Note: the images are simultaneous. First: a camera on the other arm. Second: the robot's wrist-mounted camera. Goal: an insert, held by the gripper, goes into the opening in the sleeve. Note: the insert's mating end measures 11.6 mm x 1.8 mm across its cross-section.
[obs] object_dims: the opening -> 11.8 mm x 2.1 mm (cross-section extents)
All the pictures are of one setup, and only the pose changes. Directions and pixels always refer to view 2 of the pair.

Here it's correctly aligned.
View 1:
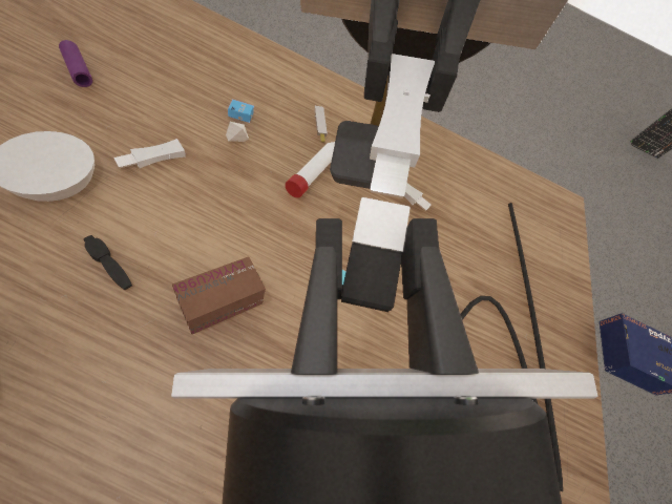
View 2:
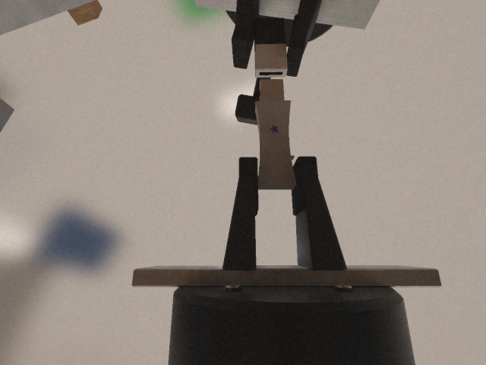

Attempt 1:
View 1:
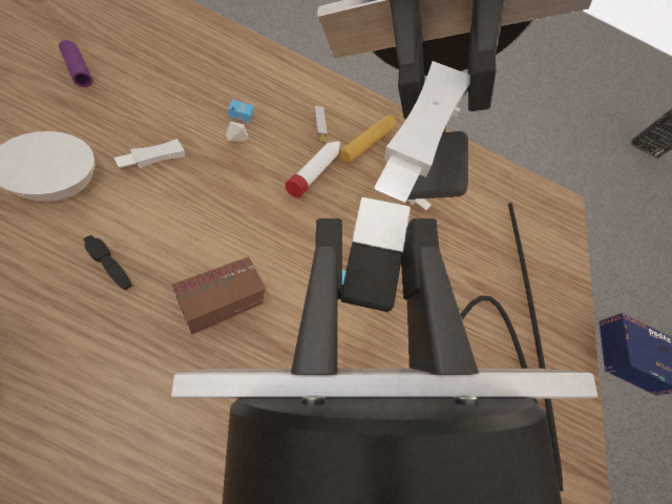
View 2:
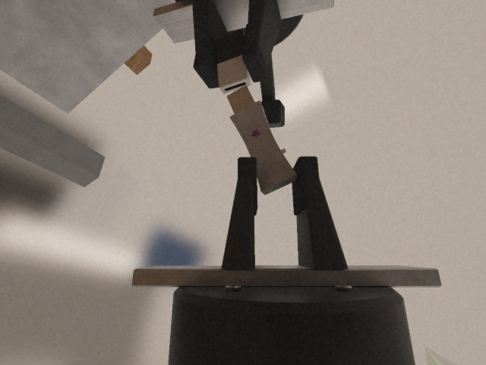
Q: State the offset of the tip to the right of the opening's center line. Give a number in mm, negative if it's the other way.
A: +0.6

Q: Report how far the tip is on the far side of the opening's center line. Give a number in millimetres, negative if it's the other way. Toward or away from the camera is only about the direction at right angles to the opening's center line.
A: -1.4

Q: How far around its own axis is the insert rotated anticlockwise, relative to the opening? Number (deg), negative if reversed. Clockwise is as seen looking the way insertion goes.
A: -1

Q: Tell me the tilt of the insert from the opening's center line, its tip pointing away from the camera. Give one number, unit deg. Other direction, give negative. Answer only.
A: +3

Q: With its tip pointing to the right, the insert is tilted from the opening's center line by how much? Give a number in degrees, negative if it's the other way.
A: -15

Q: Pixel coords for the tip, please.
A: (236, 91)

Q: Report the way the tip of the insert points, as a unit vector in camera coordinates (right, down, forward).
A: [-0.35, -0.87, 0.36]
